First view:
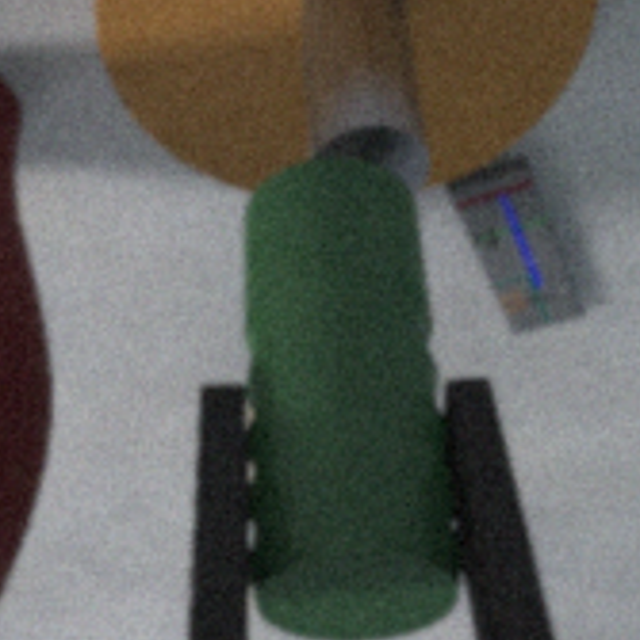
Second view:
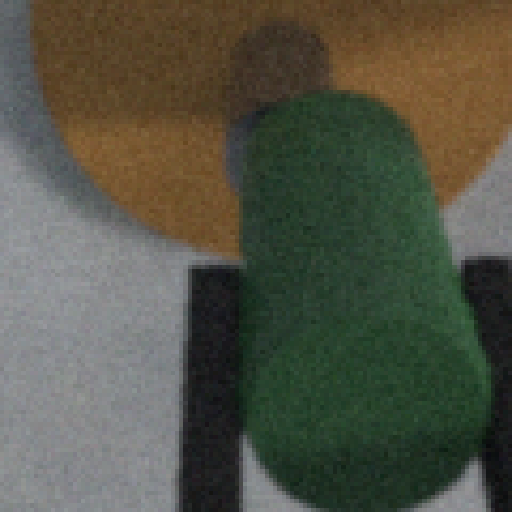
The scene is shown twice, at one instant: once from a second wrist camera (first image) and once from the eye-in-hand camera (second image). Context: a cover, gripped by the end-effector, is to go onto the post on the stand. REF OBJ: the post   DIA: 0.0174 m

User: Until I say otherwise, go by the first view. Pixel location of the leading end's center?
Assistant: (330, 219)
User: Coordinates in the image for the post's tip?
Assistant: (370, 170)
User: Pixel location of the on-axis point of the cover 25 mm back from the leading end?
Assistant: (340, 360)
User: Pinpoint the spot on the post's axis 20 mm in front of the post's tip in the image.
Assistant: (380, 274)
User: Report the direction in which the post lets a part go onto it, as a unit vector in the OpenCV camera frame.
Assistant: [-0.02, -0.78, 0.63]
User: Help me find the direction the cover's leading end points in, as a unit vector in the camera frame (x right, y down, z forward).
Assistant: [-0.02, -0.78, 0.63]
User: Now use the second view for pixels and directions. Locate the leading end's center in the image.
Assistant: (332, 175)
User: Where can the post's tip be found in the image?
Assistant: (285, 159)
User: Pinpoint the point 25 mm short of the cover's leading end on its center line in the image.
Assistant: (344, 259)
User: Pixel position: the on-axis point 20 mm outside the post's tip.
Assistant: (288, 219)
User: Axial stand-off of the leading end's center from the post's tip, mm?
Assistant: 8.6 mm
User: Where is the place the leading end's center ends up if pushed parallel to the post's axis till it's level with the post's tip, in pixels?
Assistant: (329, 151)
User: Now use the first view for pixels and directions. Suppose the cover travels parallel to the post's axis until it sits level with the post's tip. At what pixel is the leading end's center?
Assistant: (327, 176)
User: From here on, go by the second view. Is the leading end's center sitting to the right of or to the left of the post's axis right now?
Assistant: Right
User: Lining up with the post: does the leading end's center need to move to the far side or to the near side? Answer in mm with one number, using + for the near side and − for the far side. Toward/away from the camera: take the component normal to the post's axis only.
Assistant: -0.6
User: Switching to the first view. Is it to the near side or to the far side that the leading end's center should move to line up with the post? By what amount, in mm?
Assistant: 0.5 mm to the near side
